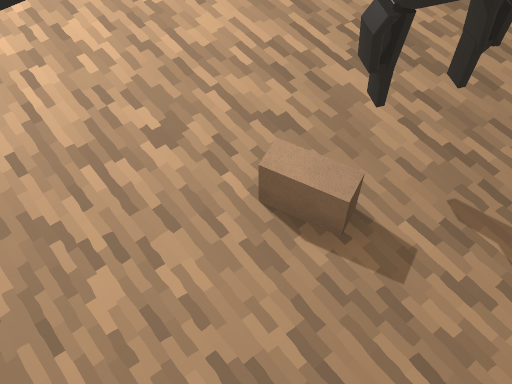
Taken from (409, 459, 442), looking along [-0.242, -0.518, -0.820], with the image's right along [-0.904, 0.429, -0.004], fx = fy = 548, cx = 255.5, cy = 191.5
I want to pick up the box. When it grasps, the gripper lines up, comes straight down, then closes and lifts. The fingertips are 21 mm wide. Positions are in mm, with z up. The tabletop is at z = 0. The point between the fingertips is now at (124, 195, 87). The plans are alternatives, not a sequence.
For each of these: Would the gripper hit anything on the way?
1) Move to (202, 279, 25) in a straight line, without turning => Yes
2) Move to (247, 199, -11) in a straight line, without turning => Yes
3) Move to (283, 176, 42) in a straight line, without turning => Yes
